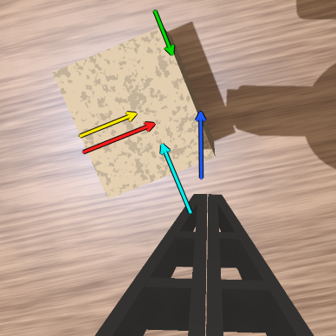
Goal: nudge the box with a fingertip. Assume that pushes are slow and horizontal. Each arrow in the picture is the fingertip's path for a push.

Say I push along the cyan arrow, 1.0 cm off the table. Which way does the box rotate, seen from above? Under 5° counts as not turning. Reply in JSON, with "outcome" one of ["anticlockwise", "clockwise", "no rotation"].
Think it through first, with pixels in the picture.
The push goes from (190, 212) to (162, 145).
In the picture, it goes mostly up.
The center of mass is at (142, 111). Projected to the push's height, it's at (147, 108).
The push's line passes through the center of mass.
Pushing up, through the center of mass, slides it with almost no turn.
Answer: {"outcome": "no rotation"}
